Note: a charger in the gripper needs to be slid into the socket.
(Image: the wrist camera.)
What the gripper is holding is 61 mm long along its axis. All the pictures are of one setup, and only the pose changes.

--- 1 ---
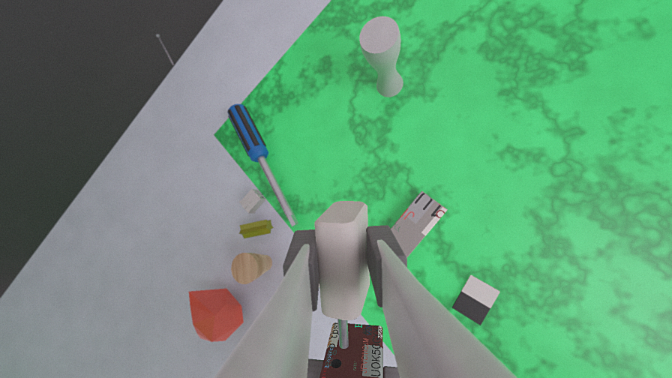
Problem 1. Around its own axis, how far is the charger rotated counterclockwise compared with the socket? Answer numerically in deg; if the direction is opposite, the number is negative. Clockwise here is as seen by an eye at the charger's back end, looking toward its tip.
-7
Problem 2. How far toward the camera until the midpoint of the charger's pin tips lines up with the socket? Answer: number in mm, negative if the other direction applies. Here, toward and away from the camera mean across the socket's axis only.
-1
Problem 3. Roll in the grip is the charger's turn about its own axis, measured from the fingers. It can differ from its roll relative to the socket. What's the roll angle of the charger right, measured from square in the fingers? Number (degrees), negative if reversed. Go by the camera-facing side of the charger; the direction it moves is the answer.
-17
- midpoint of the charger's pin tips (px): (349, 330)
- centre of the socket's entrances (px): (339, 347)
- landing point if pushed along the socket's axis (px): (350, 347)

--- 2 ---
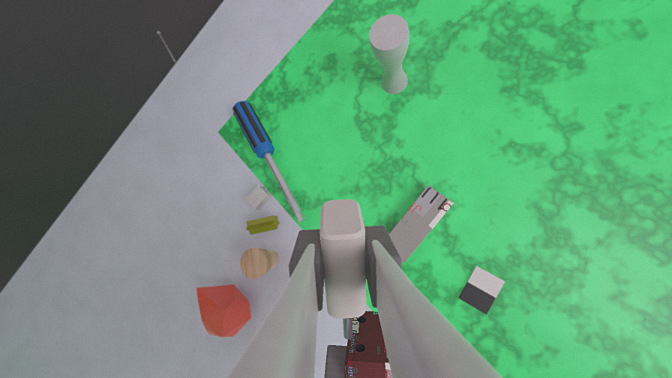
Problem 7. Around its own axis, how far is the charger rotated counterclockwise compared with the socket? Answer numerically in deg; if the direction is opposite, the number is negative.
+9
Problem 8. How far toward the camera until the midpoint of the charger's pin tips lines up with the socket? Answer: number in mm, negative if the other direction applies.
+1
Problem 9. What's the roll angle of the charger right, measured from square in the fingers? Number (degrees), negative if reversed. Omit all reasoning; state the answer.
0
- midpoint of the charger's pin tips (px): (347, 319)
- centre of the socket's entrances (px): (361, 332)
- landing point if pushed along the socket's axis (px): (347, 331)

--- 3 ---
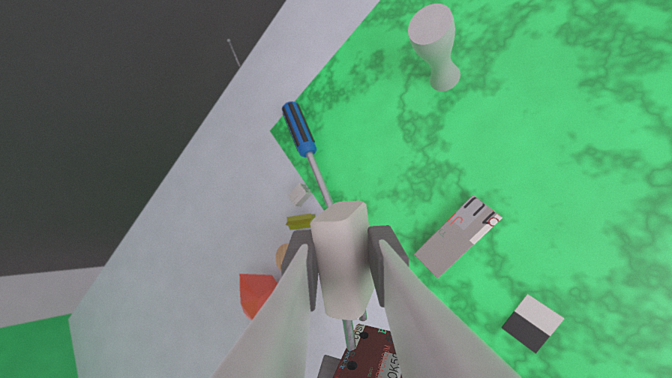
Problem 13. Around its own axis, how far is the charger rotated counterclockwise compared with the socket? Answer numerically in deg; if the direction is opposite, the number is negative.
+1
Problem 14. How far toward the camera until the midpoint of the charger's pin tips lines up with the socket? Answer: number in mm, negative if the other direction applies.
0
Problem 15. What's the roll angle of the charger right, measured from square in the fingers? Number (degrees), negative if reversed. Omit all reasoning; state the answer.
-22
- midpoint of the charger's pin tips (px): (357, 332)
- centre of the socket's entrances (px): (358, 349)
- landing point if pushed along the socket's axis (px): (358, 349)
